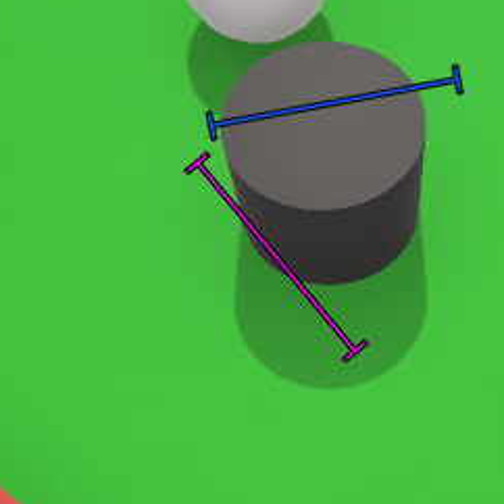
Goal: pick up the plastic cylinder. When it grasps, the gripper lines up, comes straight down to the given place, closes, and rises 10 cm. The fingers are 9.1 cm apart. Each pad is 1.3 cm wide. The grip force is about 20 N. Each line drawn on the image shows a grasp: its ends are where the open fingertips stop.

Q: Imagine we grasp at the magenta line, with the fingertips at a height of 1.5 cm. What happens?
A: It slips out as the fingers close.
